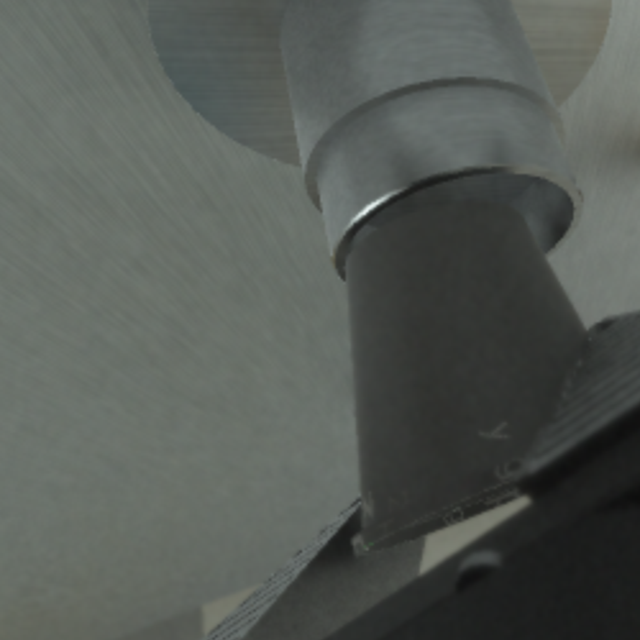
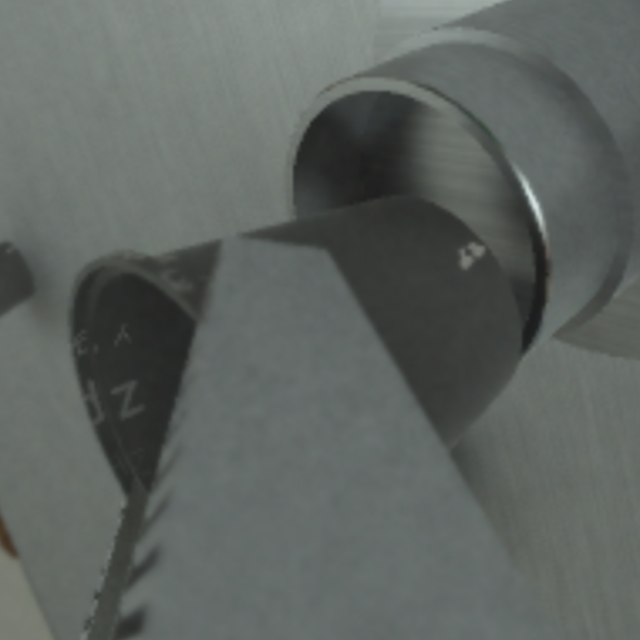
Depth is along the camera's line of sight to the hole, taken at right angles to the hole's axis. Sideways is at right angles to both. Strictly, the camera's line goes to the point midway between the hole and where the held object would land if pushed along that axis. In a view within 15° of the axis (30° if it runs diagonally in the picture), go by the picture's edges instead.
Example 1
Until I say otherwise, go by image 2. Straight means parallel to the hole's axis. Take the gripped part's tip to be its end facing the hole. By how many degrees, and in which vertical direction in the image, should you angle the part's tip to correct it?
3° up
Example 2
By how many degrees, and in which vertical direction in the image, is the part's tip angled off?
3° down
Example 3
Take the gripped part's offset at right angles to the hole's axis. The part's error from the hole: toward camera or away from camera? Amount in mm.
Toward camera, 2 mm.
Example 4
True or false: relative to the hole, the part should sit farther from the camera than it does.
True
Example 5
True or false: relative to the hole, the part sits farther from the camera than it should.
False
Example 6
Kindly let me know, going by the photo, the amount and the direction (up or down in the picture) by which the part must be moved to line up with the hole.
Up, 10 mm
